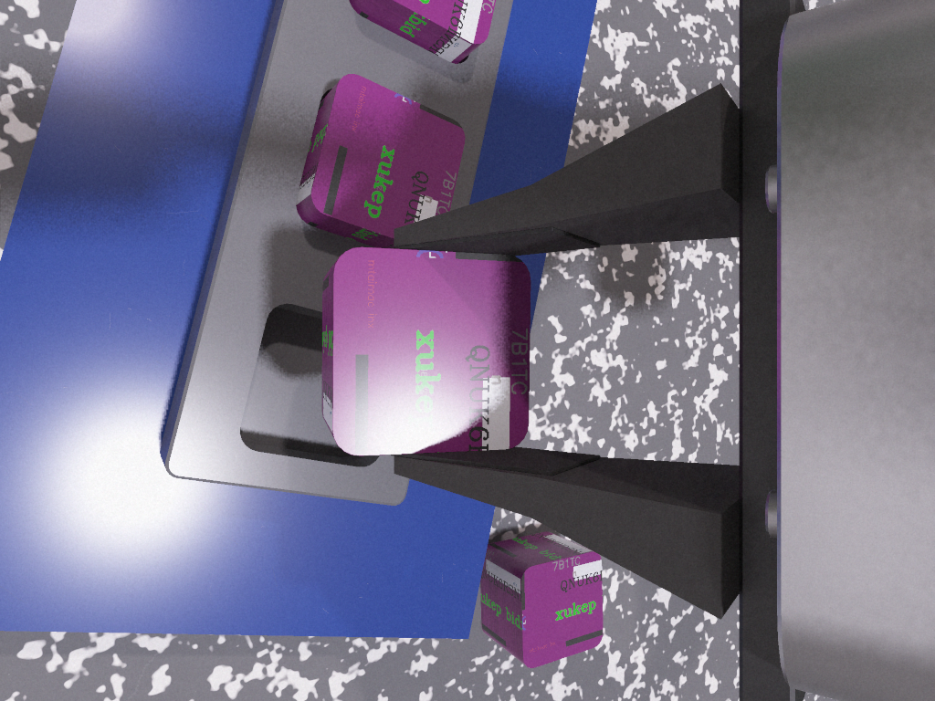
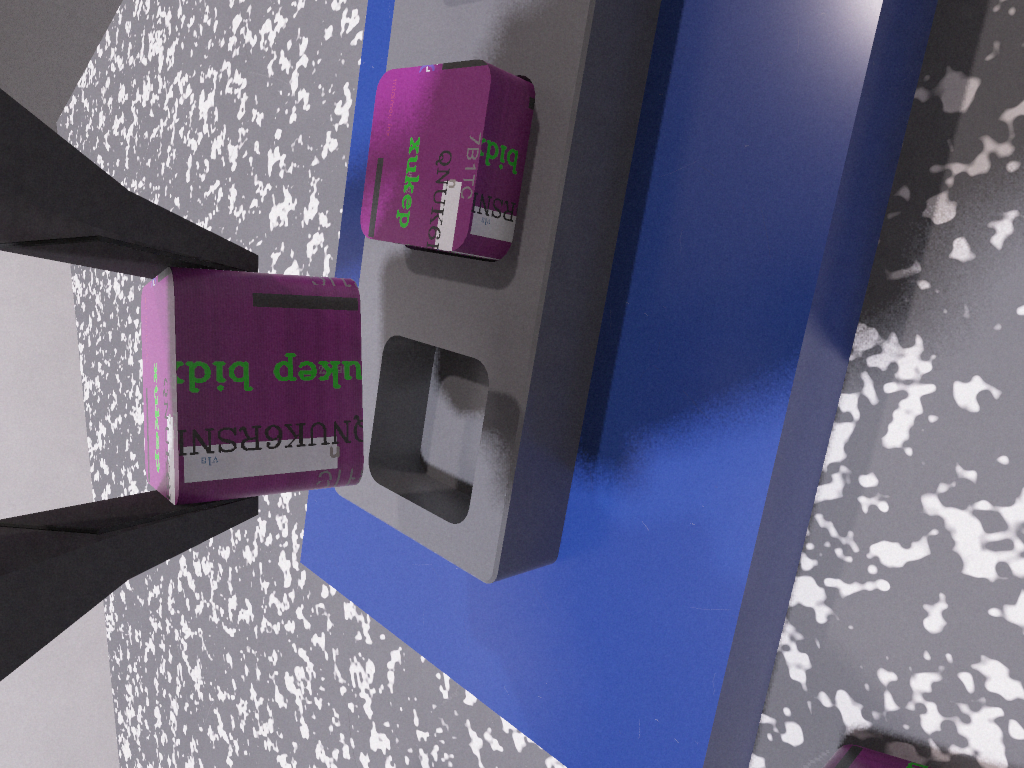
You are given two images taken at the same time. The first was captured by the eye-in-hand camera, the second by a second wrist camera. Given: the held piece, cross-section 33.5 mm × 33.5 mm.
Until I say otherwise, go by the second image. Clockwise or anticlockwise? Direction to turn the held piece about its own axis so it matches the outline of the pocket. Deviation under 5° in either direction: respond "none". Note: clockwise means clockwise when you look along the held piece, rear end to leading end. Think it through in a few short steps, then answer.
Across its leading end, its midline runs from (322, 287) to (326, 476)
Matched to the pocket, that would run from (330, 287) to (319, 471)
So it's rolled about 13° anticlockwise
Final answer: clockwise
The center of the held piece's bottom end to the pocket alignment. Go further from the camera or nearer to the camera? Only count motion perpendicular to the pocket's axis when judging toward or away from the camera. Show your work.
The second image: leading end at (324, 382), pocket at (423, 425)
The first image: leading end at (405, 348), pocket at (326, 387)
Let g be the gap along the axis, d the offset away from the second image's camera, and s the offset downward in the second image
s ≈ -9.3 mm
In the second image it looks 16.8 mm out along the axis: 0.77 g + 0.64 d + 0.03 s = 16.8
In the first image it looks 13.7 mm out along the axis: 0.29 g - 0.92 d + 0.26 s = 13.7
Solving: g = 29.1 mm, d = -8.3 mm
Final answer: further
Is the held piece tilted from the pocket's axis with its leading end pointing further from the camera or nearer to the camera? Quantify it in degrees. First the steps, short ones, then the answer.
If it were straight, the held piece would be seen about 58° from end-on
It's seen about 70° from end-on
Its rear end leans 70 - 58 = 12° further from the camera, so its leading end points nearer to the camera
Final answer: nearer, 12°
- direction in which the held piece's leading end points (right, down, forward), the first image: [-0.28, -0.02, 0.96]
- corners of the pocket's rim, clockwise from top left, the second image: (385, 331), (492, 363), (465, 531), (365, 477)
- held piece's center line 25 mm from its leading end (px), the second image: (169, 385)
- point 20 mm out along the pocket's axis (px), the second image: (344, 431)
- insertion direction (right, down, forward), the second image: [0.68, -0.01, 0.74]
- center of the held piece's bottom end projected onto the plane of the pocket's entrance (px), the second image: (447, 381)
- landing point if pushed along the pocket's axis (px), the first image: (358, 348)
